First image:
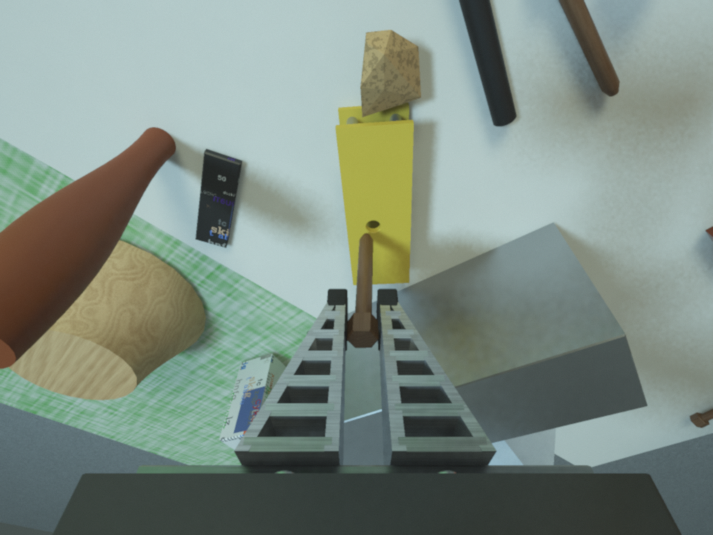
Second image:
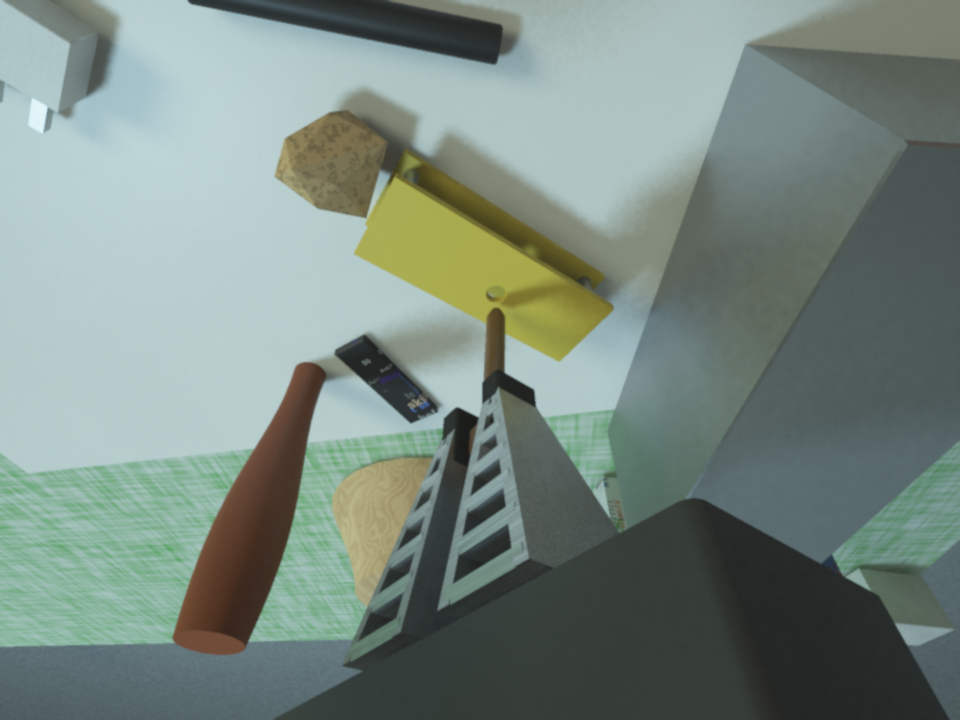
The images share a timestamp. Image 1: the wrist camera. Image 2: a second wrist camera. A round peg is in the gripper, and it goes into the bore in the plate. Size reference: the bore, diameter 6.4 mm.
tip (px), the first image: [366, 236]
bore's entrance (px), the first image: [373, 226]
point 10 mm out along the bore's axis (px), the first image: [373, 240]
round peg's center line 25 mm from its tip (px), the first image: [364, 273]
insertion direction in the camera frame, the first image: [0.01, -0.68, 0.74]
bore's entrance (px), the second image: [496, 294]
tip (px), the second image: [496, 311]
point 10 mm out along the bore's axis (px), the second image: [496, 312]
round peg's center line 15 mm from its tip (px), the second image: [495, 341]
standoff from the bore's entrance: 4 mm
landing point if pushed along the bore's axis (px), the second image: [496, 304]
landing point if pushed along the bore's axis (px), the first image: [366, 230]

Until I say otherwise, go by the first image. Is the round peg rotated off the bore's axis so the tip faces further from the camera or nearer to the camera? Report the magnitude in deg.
further, 1°

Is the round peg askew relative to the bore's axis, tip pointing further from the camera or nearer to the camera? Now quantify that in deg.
further, 1°

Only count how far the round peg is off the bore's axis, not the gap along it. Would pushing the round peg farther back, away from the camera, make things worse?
Yes

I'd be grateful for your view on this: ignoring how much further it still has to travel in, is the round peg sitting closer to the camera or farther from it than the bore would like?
farther

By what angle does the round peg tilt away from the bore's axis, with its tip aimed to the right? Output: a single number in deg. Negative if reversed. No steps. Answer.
2

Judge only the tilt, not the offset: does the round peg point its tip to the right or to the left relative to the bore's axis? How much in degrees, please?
right, 2°

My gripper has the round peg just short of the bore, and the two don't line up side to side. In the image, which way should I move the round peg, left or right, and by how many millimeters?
Right, 3 mm
